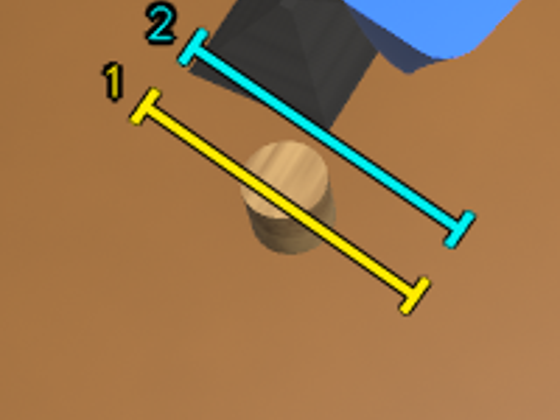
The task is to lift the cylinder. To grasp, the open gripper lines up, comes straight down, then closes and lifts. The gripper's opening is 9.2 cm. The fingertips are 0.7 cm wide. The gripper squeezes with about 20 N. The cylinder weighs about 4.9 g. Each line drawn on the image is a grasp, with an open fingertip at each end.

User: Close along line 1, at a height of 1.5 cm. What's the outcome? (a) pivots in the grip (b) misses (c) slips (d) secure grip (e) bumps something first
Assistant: d
